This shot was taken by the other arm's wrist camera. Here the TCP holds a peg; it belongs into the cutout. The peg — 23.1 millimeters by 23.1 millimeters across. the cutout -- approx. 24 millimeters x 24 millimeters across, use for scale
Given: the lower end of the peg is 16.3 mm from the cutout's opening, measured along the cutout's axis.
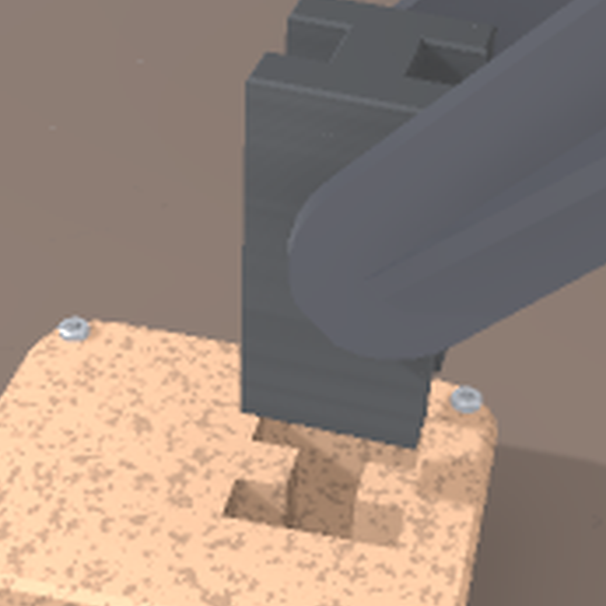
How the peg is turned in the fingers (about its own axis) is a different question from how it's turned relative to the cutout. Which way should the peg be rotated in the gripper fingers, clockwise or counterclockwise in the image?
Counterclockwise

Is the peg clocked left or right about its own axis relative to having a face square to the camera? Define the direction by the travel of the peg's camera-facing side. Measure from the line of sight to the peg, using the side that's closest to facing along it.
Left

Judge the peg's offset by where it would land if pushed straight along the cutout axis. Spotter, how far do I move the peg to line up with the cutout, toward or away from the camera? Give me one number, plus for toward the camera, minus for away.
+1 mm

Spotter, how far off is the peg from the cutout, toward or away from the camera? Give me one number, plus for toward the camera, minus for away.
-1 mm

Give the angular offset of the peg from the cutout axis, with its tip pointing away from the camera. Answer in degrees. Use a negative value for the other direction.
+1

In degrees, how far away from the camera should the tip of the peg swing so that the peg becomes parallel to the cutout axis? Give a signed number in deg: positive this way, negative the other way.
-1
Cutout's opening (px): (326, 473)
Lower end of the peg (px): (348, 378)
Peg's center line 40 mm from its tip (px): (372, 105)
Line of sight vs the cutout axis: 47 degrees
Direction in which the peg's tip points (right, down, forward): [-0.08, 0.72, 0.69]
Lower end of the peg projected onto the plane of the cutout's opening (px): (340, 468)
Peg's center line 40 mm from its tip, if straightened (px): (371, 102)
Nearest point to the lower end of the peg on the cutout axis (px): (333, 383)
